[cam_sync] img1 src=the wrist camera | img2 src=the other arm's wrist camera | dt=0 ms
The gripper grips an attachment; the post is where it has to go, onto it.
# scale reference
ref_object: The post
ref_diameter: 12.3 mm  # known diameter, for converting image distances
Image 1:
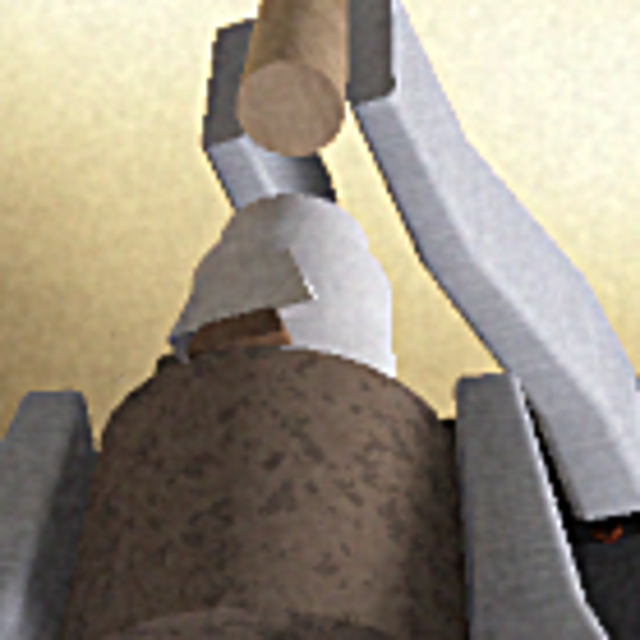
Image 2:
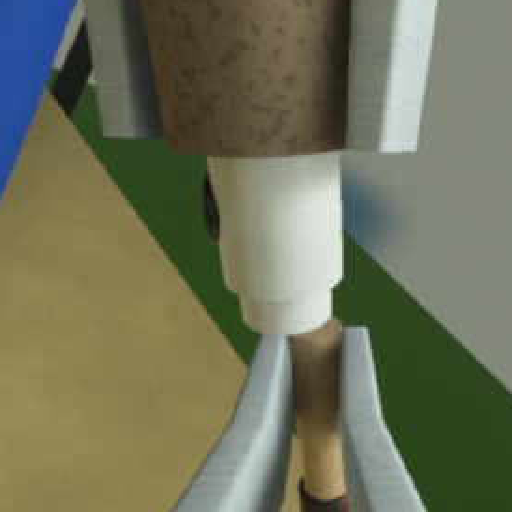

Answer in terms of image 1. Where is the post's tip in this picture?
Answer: (290, 110)
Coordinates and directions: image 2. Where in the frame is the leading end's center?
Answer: (287, 314)
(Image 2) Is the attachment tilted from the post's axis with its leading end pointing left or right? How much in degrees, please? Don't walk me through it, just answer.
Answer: Left, 1°
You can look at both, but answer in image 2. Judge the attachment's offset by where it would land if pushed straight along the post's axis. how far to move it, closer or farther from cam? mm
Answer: farther, 12.0 mm
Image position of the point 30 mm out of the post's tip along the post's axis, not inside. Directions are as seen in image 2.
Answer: (303, 194)
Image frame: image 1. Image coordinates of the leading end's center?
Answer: (293, 252)
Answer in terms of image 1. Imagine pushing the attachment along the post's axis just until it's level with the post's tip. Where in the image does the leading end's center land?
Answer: (300, 205)
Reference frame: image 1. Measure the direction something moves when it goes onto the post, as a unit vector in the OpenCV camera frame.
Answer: [0.03, -0.65, 0.76]
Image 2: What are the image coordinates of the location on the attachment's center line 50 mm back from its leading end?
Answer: (263, 25)
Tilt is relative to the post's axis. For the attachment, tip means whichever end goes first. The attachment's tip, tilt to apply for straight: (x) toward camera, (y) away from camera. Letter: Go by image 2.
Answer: x
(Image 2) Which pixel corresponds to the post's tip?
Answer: (314, 326)
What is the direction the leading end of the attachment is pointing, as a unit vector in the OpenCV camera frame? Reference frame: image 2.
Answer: [0.01, 0.89, 0.45]
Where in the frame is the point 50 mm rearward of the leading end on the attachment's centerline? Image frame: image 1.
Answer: (268, 624)
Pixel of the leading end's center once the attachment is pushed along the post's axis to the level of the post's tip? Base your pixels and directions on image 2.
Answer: (291, 354)
